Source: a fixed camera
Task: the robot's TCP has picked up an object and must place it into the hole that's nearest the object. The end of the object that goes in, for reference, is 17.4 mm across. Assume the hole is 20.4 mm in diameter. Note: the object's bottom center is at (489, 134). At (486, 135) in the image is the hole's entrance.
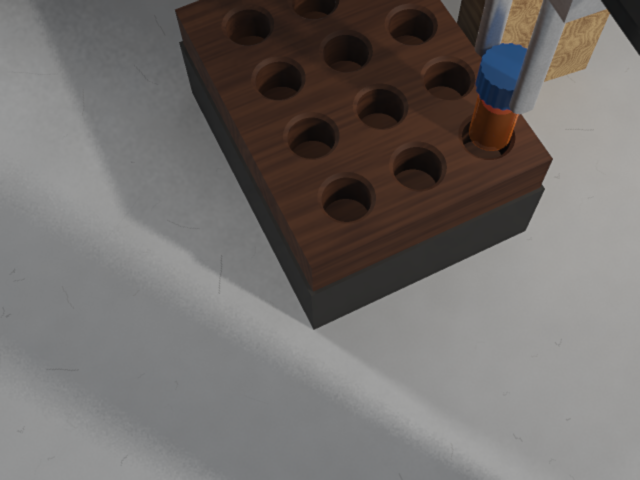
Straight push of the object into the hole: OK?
Yes. It's lined up and straight, so slide it straight in.
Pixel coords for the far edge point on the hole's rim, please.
(492, 116)
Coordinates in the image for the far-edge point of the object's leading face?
(493, 119)
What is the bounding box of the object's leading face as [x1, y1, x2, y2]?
[470, 118, 508, 150]
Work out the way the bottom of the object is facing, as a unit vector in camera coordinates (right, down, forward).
[0.02, 0.43, 0.90]
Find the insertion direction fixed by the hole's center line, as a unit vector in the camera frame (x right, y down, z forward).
[0.02, 0.43, 0.90]
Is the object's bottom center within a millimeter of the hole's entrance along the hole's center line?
Yes
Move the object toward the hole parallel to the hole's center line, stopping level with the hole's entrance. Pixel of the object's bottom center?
(489, 134)
